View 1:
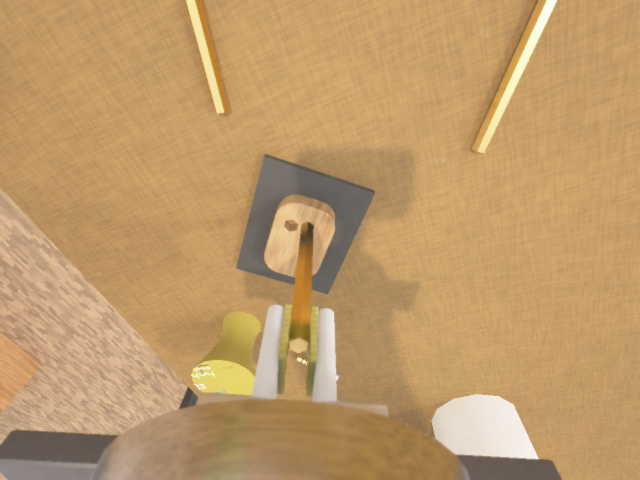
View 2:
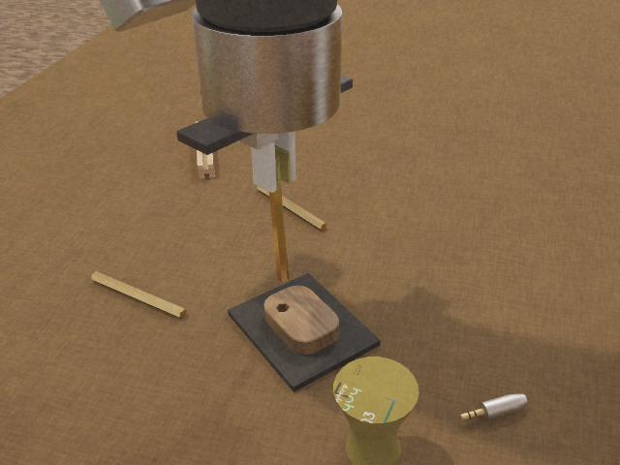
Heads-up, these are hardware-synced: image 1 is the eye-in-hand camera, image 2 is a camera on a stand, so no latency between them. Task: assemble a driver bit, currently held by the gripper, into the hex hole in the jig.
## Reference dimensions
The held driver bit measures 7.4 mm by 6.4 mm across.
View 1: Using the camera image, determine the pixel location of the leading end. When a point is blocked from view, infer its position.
(307, 227)

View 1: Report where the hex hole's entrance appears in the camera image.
(290, 226)

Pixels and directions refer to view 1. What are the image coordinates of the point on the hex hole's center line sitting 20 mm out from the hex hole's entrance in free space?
(286, 246)

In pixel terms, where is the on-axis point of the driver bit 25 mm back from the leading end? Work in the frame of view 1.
(305, 252)

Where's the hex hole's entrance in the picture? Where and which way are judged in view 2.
(282, 307)

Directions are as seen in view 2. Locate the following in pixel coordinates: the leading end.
(283, 279)

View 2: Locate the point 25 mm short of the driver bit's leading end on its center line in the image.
(280, 246)

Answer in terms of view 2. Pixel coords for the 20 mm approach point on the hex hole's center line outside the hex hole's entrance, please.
(280, 283)

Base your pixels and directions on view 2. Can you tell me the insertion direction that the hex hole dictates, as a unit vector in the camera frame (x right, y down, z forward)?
[0.03, 0.81, 0.58]

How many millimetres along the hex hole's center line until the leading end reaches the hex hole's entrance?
12.6 mm

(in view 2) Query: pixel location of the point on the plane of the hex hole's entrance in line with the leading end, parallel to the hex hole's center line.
(284, 294)

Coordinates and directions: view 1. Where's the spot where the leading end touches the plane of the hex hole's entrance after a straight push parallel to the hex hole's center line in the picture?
(309, 215)

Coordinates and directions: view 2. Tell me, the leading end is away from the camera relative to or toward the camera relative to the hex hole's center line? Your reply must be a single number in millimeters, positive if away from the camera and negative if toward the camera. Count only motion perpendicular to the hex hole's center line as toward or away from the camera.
12.2

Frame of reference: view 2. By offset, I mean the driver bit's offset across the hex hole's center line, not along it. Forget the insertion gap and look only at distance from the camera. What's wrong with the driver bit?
Too far from the camera.

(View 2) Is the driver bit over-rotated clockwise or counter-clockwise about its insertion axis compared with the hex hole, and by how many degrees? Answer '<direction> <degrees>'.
counter-clockwise 13

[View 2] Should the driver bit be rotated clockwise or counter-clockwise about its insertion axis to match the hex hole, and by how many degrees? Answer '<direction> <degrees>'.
clockwise 13

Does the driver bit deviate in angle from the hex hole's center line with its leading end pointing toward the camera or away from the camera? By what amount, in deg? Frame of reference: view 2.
4 degrees toward

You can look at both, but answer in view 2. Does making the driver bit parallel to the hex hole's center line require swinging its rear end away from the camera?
No

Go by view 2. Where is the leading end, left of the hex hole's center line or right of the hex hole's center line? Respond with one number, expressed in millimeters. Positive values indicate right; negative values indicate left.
1.8

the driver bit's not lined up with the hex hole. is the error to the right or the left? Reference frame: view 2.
to the right
